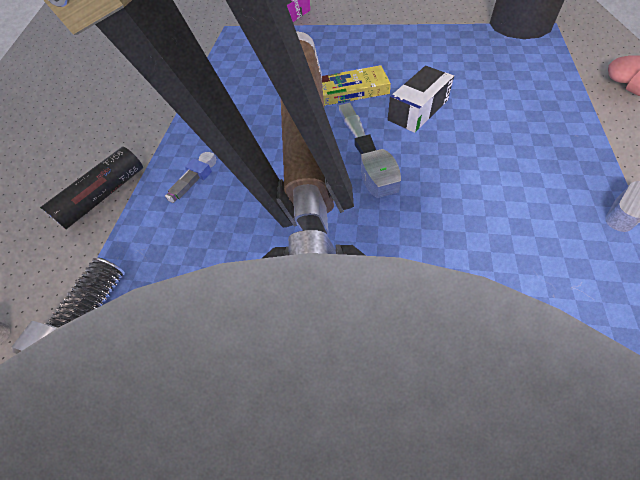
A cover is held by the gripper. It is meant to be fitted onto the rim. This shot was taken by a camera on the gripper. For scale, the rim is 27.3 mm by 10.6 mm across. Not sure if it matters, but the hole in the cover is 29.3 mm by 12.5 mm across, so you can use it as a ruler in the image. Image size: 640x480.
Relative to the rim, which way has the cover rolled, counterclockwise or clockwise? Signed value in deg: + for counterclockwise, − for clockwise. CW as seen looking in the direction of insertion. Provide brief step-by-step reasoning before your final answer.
Across its leading end, its midline runs from (295, 247) to (331, 241)
Matched to the rim, that would run from (295, 247) to (331, 242)
So it's rolled about 2° counterclockwise
Answer: 2
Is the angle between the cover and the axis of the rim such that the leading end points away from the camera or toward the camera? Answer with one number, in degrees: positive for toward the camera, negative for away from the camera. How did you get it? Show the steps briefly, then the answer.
If it were straight, the cover would be seen about 69° from end-on
It's seen about 69° from end-on
Its tail end leans 69 - 69 = 0°
Answer: 0
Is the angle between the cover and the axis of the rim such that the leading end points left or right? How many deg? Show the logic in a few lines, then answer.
Leading end at (313, 244)
10 mm back along its center line: (315, 267)
If it were straight, that would be at (315, 267)
The difference has a component of 0.0 px right
At about 2.49 px/mm, that's 0.0 / 2.49 = 0.0 mm
Its tail end leans asin(0.0 / 10) = 0° that way
Answer: 0°
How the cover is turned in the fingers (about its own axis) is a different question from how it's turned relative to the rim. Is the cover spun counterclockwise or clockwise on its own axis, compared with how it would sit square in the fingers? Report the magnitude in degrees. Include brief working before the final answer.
Across its leading end, its midline runs from (295, 247) to (331, 241)
Square in the fingers, that would run from (294, 245) to (331, 243)
So it's rolled about 14° counterclockwise
Answer: Counterclockwise, 14°
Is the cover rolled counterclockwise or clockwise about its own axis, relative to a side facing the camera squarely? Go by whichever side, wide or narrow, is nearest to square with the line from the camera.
Counterclockwise
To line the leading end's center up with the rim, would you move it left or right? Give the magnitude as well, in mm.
Right, 0.2 mm
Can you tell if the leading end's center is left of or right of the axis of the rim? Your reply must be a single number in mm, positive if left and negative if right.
0.2
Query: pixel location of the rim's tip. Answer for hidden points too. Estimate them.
(312, 227)
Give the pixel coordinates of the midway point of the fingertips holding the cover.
(313, 261)
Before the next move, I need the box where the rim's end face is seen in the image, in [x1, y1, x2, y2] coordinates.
[294, 213, 328, 238]
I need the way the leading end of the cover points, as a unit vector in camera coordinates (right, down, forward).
[-0.07, -0.93, 0.37]
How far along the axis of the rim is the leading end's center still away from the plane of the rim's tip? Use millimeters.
8.1 mm
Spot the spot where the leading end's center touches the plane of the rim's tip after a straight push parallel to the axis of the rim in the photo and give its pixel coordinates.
(312, 226)
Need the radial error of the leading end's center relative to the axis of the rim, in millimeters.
0.6 mm
